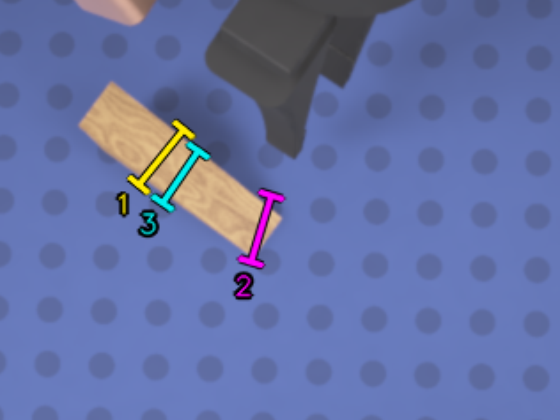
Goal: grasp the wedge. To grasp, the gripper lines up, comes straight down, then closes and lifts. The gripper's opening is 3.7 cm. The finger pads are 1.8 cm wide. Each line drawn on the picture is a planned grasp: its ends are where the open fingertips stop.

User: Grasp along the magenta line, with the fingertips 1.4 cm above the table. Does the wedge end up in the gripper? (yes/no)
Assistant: no
